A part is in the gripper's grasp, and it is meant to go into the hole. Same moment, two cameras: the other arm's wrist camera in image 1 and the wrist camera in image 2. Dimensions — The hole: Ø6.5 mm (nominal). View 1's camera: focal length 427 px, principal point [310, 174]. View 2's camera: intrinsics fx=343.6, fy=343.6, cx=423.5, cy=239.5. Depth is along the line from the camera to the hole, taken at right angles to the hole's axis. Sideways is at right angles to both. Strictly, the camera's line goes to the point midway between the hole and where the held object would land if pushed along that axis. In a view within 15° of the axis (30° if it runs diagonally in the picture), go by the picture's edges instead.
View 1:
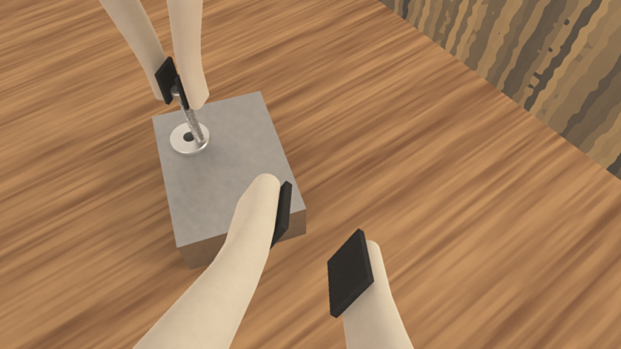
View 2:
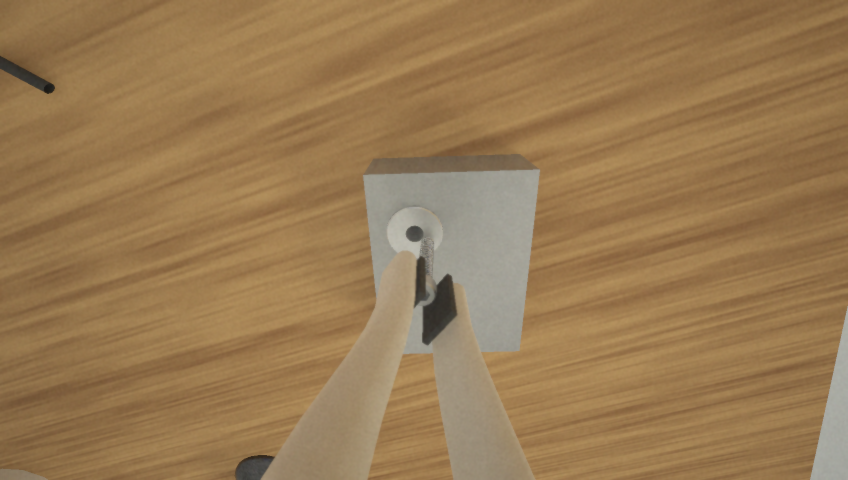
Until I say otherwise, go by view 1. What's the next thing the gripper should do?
Swing the part's rear end 2.9 degrees right and 2.5 degrees towards the camera, pivoting on its tip. Move the part 4.4 mm left and 4.0 mm away from the camera. Then push it straight in.
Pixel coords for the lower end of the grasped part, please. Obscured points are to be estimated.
[199, 139]
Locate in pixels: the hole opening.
[189, 136]
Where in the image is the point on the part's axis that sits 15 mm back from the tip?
[191, 119]
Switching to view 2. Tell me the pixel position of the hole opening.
[414, 234]
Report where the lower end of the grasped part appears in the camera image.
[427, 243]
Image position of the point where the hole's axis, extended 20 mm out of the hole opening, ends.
[413, 260]
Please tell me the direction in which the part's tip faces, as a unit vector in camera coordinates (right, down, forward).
[0.05, -0.39, 0.92]
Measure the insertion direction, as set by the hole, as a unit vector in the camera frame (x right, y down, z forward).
[0.00, -0.42, 0.91]
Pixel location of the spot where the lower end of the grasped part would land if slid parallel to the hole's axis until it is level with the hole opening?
[427, 242]
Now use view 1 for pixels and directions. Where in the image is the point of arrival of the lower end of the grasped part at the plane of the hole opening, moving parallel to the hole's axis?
[199, 139]
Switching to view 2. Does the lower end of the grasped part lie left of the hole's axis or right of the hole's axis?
Right
